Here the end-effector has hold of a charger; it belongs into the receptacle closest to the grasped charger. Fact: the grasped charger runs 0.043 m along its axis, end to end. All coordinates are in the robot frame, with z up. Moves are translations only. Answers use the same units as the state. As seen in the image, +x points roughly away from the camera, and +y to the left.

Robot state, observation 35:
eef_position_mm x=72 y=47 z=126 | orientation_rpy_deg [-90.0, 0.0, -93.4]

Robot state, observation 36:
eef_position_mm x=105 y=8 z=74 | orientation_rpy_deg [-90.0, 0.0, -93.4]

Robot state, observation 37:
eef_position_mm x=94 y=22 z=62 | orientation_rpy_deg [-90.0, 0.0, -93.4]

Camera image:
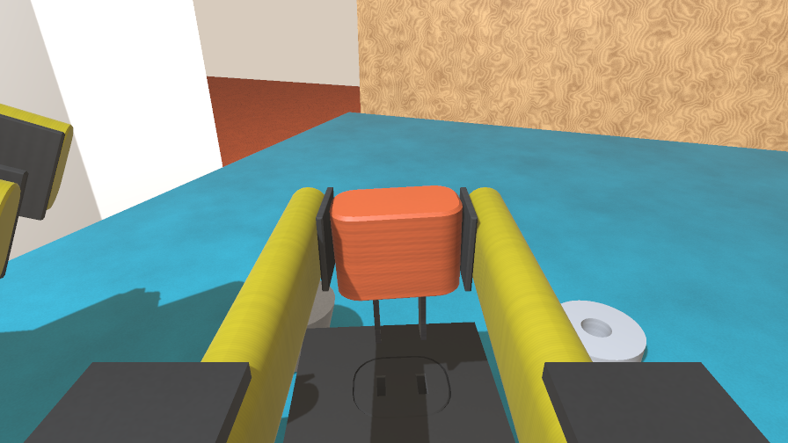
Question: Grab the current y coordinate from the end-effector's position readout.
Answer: 22
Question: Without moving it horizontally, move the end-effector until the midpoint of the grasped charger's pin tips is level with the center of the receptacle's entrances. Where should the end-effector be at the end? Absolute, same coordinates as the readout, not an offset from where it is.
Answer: x=94 y=22 z=40
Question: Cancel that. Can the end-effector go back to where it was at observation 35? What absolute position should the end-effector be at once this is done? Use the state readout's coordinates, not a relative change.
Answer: x=72 y=47 z=126
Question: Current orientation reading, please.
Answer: [-90.0, 0.0, -93.4]
